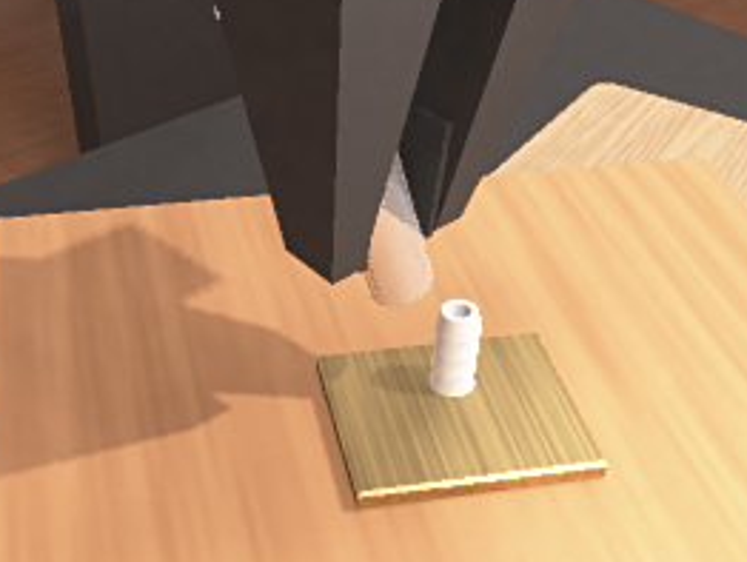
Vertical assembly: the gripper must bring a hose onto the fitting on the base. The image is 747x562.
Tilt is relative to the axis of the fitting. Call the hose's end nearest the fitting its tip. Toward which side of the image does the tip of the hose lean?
Right

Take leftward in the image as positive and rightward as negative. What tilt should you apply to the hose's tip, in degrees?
18°

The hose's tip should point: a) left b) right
a

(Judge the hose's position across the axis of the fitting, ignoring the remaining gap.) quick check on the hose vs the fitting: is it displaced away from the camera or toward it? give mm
away from the camera, 2.6 mm

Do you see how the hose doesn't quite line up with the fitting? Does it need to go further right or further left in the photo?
It needs to go further right.

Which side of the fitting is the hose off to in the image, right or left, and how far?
Left, 9.5 mm
